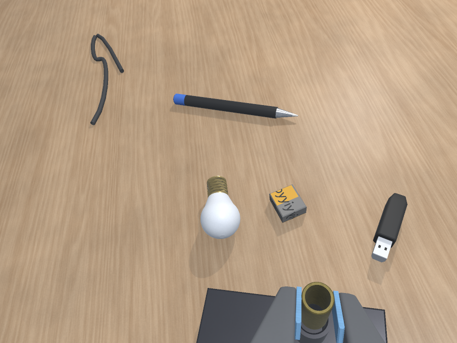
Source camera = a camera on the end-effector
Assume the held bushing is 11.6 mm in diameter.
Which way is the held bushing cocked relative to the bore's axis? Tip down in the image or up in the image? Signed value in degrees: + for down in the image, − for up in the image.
0
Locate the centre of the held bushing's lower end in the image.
(313, 314)
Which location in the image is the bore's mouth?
(312, 317)
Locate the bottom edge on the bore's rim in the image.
(314, 332)
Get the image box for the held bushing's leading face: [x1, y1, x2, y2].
[299, 300, 327, 329]
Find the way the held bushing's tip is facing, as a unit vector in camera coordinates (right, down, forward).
[0.12, 0.55, 0.82]
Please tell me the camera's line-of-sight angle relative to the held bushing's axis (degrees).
13°
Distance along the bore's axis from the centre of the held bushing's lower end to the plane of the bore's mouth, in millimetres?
Unclear when looking along the axis: about 0 to 16 mm. A side view would settle it.
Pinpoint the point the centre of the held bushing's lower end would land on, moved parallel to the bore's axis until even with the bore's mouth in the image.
(312, 318)
